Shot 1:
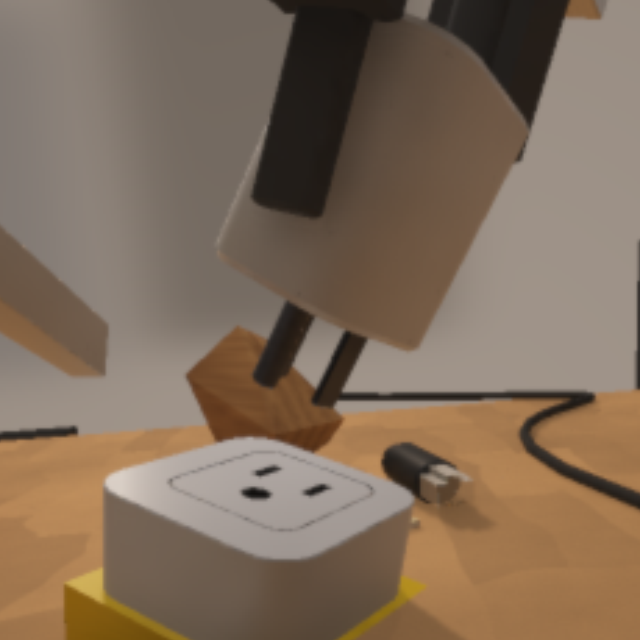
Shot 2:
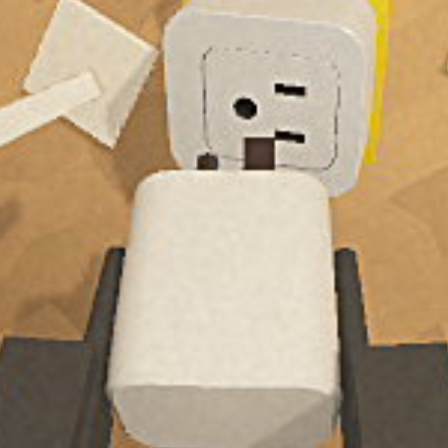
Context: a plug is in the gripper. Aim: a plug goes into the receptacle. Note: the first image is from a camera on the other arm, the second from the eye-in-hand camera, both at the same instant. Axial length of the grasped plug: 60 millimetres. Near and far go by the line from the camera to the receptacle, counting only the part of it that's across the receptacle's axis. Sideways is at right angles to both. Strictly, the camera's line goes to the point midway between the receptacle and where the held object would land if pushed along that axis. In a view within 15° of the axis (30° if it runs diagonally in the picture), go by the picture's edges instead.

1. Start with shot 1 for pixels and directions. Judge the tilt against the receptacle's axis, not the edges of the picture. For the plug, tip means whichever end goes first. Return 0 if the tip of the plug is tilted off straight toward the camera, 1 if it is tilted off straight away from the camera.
0

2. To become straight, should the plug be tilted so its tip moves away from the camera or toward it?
It should be tilted so its tip moves away from the camera.
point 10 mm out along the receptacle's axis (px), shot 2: (258, 132)
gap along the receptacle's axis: 20.6 mm

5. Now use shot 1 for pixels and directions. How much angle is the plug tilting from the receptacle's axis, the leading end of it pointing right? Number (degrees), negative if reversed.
-19
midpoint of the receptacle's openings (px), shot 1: (275, 486)
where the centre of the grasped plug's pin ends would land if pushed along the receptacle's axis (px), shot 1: (271, 490)
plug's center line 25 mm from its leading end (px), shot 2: (231, 252)
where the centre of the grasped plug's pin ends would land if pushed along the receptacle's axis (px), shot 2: (260, 112)
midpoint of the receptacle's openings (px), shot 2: (269, 111)
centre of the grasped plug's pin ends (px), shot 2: (235, 159)
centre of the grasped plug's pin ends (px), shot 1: (281, 387)
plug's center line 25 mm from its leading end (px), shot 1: (341, 261)

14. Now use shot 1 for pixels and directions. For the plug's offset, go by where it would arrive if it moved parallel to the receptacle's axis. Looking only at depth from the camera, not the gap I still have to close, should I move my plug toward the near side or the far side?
Toward the far side.
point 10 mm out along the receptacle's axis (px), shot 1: (280, 438)

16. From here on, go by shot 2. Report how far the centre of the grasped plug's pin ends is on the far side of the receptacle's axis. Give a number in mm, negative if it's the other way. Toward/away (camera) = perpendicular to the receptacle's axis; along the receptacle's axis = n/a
1.5

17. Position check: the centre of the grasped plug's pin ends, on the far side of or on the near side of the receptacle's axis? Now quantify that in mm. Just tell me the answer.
1.5 mm to the far side
